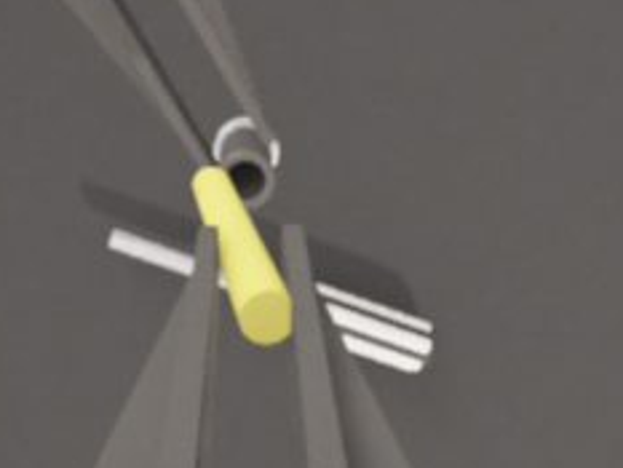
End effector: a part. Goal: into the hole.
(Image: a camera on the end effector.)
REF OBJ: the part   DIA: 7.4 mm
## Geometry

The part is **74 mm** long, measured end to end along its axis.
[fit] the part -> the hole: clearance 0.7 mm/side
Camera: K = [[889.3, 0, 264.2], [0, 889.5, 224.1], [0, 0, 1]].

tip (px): (211, 185)
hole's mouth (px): (245, 180)
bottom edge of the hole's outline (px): (245, 200)
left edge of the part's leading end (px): (193, 185)
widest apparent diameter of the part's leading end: 35 px
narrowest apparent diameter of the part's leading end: 34 px
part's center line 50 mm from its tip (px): (243, 259)
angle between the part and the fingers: 11°
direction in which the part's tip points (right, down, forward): [-0.15, -0.27, 0.95]
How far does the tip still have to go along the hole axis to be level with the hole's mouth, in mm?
Unclear from nearly end-on: about 0 to 13 mm. A look from the side would settle it.
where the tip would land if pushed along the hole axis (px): (212, 182)
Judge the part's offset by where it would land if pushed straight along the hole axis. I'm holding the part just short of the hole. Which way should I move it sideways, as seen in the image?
Right.
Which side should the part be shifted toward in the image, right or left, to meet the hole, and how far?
Right, 7.1 mm
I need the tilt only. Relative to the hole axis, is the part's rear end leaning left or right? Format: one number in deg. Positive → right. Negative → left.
8
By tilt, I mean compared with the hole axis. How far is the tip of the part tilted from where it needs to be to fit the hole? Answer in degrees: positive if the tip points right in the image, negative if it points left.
-8°
